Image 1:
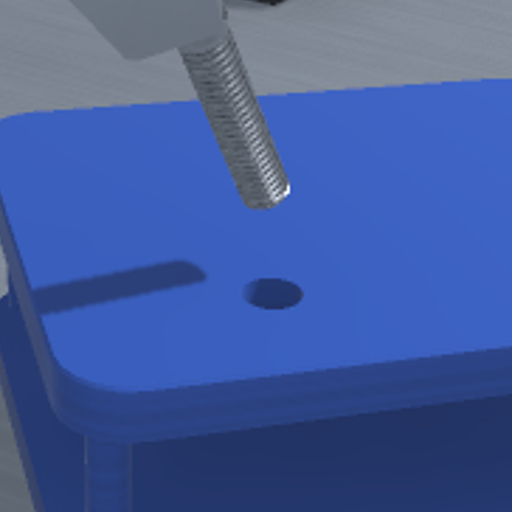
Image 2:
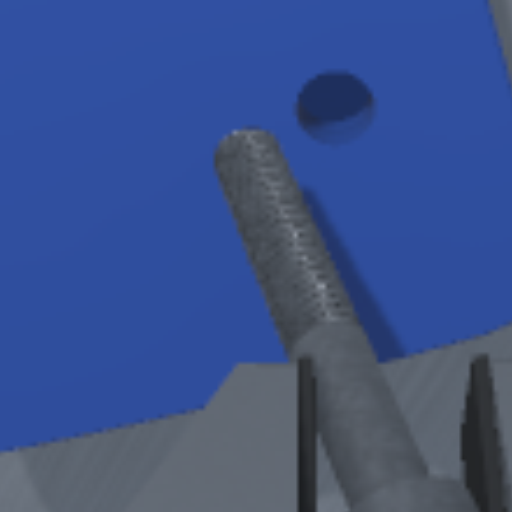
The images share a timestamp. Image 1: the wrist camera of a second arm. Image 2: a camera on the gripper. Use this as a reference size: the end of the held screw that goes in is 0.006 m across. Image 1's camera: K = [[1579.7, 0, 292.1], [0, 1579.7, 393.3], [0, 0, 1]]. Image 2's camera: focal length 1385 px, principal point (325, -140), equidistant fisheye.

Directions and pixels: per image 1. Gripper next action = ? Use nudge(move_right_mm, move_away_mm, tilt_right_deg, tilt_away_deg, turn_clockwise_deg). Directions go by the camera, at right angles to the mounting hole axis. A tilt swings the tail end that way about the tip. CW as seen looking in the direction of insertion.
nudge(1.3, -7.8, 18, 18, 0)
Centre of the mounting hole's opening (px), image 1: (272, 293)
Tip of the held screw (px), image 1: (266, 192)
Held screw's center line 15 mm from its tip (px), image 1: (226, 95)
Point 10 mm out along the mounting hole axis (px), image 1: (276, 215)
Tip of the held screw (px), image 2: (245, 153)
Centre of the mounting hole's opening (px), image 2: (335, 108)
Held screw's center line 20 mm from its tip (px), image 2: (314, 318)
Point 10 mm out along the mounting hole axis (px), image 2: (338, 146)
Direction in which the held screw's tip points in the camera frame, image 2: [-0.30, -0.44, 0.85]
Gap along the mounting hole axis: 0.9 cm
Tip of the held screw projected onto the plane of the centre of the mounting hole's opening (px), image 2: (249, 120)
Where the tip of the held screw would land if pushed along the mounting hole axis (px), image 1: (263, 260)
